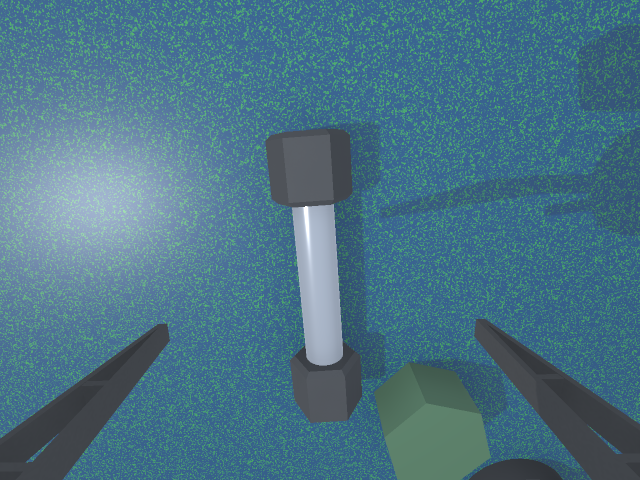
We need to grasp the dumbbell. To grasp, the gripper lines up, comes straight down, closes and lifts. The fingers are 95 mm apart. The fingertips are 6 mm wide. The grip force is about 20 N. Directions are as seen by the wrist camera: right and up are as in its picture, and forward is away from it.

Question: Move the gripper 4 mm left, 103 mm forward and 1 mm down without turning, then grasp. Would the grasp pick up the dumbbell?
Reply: Yes

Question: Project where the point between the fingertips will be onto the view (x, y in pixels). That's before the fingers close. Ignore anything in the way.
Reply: [314, 285]

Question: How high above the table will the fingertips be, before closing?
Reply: 16 mm

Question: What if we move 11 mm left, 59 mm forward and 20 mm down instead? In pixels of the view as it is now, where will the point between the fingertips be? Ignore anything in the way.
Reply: [297, 337]

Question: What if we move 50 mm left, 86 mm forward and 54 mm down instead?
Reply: [234, 382]
